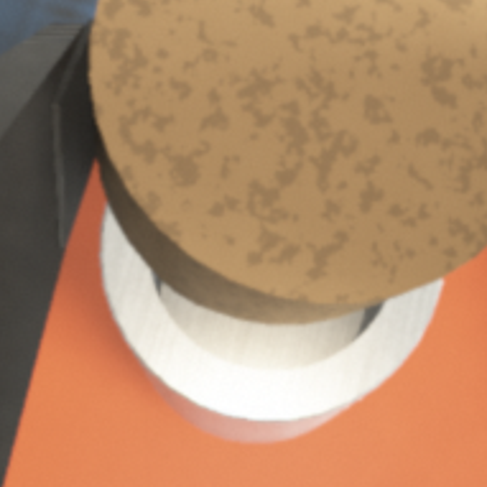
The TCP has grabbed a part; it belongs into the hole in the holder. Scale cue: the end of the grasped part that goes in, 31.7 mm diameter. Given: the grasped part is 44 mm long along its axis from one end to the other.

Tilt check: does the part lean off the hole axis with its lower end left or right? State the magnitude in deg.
Left, 6°
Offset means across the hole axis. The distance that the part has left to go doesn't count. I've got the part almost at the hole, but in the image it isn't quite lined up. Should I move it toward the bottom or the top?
top
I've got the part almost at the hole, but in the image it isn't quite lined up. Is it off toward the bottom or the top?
bottom
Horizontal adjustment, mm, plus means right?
4.0 mm
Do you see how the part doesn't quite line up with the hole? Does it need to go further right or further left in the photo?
It needs to go further right.
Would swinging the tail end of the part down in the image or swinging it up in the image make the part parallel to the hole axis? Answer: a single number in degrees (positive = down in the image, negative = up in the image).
0
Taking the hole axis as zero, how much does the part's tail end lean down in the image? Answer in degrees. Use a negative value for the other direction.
0
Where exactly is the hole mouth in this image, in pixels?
(274, 241)
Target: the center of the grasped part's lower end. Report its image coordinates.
(250, 186)
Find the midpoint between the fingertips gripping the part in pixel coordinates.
(309, 82)
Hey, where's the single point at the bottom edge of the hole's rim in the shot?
(272, 371)
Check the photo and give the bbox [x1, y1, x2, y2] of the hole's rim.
[148, 119, 399, 370]
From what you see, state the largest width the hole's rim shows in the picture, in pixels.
253 px
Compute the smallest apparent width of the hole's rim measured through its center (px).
250 px
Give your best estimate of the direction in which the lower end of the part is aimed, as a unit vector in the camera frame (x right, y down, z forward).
[-0.19, 0.33, 0.92]
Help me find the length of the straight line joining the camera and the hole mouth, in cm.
18.8 cm
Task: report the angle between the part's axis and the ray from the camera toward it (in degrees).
14°
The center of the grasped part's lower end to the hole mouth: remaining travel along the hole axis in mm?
Unclear when looking along the axis: about 31 to 51 mm. A side view would settle it.
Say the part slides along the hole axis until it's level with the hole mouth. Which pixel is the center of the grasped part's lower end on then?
(243, 257)
